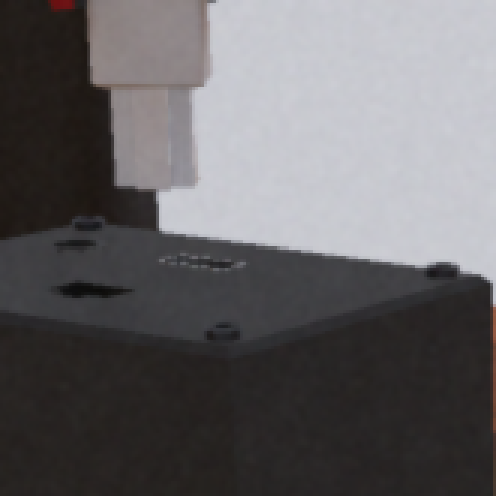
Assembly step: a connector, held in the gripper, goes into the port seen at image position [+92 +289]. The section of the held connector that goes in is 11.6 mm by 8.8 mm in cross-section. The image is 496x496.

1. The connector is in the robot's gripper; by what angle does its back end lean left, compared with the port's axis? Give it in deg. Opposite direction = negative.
0
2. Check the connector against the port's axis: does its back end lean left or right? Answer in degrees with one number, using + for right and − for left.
0
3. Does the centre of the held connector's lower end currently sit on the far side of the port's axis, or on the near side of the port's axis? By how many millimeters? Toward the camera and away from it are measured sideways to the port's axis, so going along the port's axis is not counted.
Hard to tell from this view: somewhere between 6.0 mm to the near side and 4.0 mm to the far side. A closer look or another angle would help.
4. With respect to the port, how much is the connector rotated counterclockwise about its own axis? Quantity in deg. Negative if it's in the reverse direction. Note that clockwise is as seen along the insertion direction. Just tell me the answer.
36
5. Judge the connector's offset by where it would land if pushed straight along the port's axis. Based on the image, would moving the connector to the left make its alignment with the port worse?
No
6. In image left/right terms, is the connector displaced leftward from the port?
No
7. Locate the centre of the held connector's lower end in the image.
[158, 184]
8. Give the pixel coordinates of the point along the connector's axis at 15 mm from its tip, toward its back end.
[152, 82]
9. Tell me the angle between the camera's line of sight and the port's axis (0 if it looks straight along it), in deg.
79 degrees
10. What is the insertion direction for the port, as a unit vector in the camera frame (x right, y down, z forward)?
[-0.01, 0.94, 0.35]
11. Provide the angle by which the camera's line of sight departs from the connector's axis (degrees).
81 degrees
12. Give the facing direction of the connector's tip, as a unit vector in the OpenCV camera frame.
[-0.01, 0.94, 0.35]
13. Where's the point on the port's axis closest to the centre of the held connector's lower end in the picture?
[85, 188]
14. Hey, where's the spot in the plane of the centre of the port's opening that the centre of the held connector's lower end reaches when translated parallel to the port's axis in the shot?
[164, 285]
